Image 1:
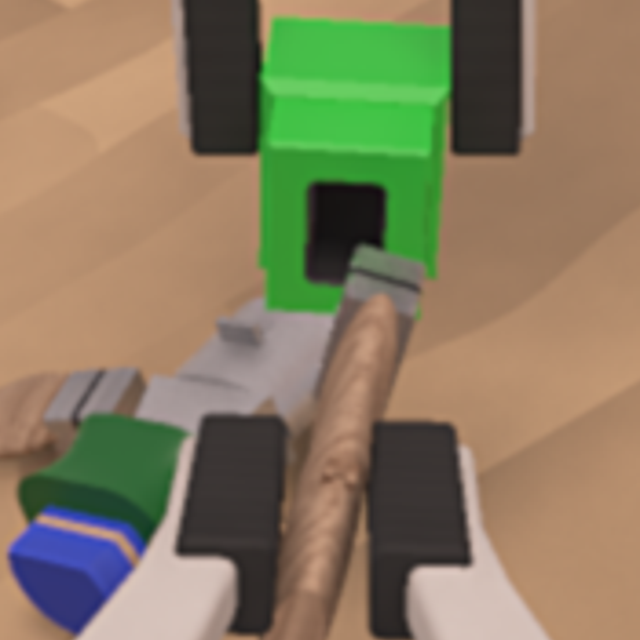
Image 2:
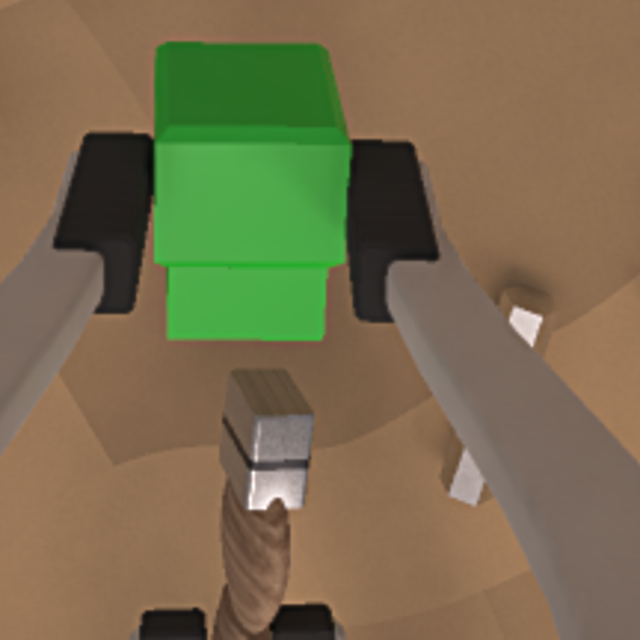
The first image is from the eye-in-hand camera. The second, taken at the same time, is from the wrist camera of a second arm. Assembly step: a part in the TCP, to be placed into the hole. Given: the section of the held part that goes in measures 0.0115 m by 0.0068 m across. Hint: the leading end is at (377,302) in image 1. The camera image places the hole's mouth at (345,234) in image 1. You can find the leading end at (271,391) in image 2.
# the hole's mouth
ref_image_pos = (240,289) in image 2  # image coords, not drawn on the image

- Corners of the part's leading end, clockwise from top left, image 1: (359,244), (426,264), (394,360), (329,340)
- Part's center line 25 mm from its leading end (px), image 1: (341,443)
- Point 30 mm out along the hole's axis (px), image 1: (325,425)
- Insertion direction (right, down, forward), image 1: [0.06, -0.56, 0.83]
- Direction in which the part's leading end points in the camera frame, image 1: [0.14, -0.45, 0.88]
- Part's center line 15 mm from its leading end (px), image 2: (256,517)
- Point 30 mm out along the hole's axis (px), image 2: (232,526)
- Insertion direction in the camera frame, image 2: [0.03, -0.94, -0.33]
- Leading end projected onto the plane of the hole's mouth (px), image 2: (275,293)
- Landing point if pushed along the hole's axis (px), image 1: (382,231)

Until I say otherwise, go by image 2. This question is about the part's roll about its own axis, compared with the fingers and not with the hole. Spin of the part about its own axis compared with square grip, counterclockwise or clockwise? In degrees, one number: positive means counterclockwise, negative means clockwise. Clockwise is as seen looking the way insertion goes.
-13

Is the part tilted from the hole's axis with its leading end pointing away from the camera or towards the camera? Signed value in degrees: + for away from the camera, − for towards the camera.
7

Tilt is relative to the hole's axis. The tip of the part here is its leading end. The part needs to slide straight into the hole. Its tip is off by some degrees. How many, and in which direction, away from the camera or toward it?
7 degrees, away from the camera.

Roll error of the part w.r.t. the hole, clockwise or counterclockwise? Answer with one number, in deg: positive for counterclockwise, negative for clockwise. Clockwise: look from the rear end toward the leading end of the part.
-13

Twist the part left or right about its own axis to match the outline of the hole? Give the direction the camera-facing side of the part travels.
Left

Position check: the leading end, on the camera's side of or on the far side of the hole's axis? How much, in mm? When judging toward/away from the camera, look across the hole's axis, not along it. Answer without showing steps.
0.4 mm to the camera's side

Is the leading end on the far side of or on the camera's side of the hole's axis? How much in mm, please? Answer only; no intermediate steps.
0.4 mm to the camera's side

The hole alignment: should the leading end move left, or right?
Left

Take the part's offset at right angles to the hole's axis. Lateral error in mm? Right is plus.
3.7 mm

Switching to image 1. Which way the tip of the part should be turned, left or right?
It should be turned to the left.

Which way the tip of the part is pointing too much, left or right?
It points too much to the right.

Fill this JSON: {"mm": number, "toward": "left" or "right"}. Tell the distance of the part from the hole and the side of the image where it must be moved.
{"mm": 3.6, "toward": "left"}
